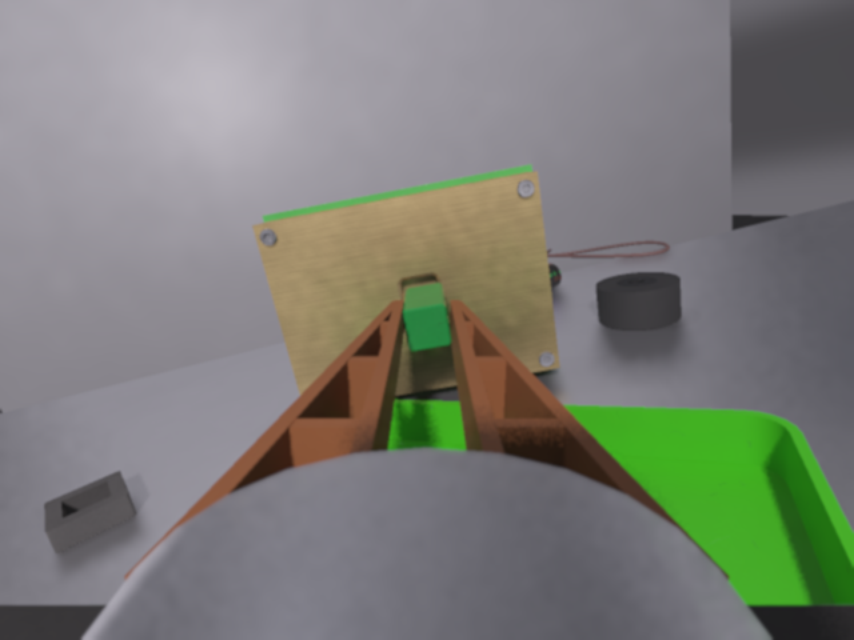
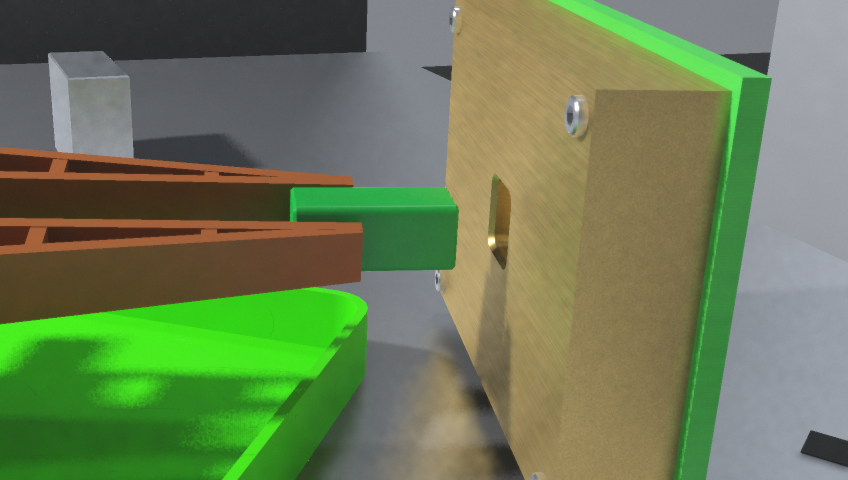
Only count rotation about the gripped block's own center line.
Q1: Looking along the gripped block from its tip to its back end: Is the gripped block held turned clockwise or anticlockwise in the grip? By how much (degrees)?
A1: Clockwise, 10°
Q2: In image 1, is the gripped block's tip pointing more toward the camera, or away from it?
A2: Away
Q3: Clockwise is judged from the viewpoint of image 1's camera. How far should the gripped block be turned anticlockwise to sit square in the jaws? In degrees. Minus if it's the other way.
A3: -10
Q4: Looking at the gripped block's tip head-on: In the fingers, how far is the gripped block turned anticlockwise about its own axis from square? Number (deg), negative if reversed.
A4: -10
